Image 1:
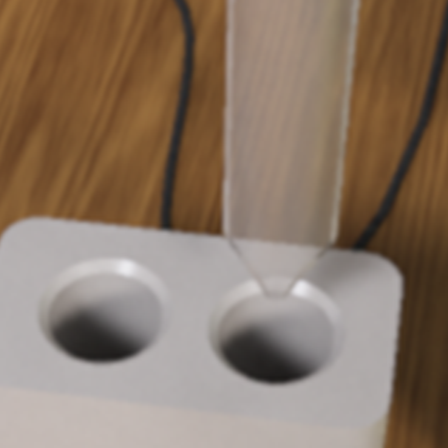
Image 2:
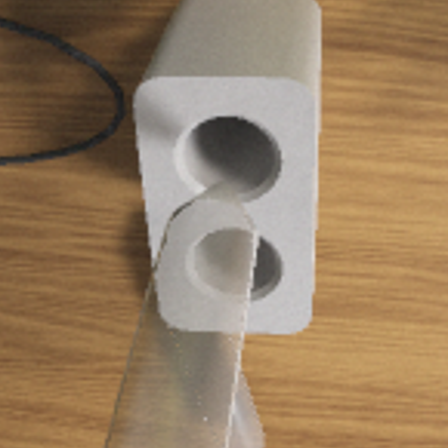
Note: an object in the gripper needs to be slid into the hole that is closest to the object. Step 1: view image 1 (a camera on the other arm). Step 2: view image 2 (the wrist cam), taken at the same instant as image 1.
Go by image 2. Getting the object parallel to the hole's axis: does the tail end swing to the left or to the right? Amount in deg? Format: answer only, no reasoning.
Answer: Right, 1 degree
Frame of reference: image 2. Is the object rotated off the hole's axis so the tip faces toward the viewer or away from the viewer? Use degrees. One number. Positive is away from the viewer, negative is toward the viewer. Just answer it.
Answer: 0
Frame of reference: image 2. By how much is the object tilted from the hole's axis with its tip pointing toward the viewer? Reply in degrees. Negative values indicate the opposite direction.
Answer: 0
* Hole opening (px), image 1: (276, 330)
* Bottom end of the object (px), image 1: (276, 289)
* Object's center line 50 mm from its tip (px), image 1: (291, 27)
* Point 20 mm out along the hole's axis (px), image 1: (281, 242)
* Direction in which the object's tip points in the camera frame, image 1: [0.05, 0.62, 0.79]
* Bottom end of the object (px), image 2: (222, 190)
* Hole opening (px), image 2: (227, 160)
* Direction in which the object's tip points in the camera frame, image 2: [0.02, -0.66, 0.75]
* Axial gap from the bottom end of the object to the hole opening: 9.7 mm
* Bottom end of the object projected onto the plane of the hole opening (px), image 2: (228, 161)
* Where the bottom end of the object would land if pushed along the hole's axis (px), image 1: (274, 330)
